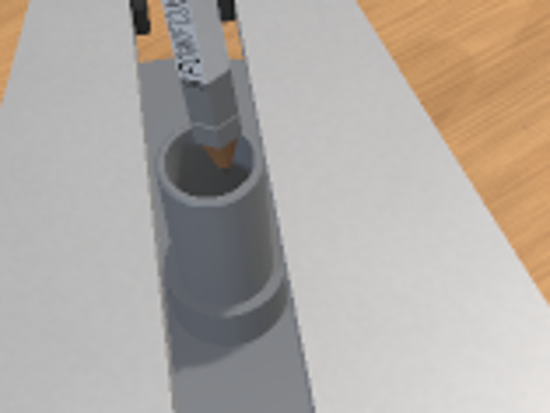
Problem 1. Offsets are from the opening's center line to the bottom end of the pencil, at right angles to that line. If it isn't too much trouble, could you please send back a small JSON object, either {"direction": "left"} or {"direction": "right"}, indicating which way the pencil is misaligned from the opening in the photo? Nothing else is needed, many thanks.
{"direction": "right"}
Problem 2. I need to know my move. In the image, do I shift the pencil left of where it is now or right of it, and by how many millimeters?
Left of it, 2.3 mm
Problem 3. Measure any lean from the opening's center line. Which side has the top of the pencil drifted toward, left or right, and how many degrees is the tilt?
Left, 3°
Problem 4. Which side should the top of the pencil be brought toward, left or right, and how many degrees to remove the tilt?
Right, 3°
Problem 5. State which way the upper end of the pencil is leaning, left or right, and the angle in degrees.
Left, 3 degrees
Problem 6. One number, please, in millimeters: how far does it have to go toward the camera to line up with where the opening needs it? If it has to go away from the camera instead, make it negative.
-11.9 mm
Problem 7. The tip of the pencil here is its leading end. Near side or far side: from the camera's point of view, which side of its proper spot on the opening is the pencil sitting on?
Near side
